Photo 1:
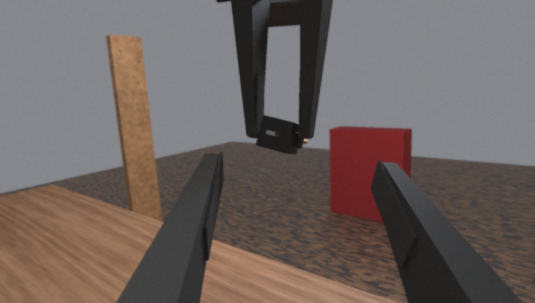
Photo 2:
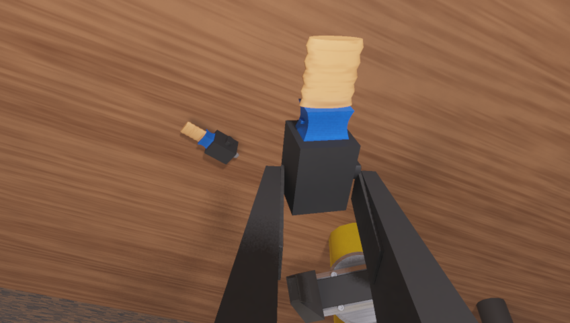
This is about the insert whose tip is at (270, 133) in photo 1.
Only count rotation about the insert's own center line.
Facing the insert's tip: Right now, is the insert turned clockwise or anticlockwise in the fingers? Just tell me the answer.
Clockwise

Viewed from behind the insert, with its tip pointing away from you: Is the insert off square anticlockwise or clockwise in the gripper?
Anticlockwise

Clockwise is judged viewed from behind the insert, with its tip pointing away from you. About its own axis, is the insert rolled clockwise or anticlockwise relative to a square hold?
Anticlockwise
